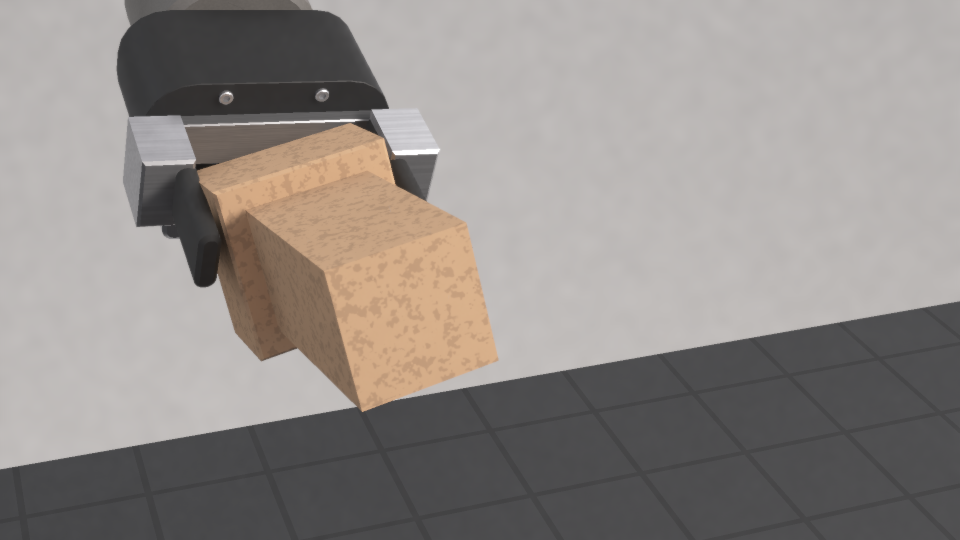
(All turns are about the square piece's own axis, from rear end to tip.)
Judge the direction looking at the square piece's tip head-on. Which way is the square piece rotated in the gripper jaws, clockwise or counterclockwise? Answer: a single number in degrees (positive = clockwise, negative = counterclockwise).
-15
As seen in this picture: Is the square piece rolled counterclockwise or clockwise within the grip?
counterclockwise
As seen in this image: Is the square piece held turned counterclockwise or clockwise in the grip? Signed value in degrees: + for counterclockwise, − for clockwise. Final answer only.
+15
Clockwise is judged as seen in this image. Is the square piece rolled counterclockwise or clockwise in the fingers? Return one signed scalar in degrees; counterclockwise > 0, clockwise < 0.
+15
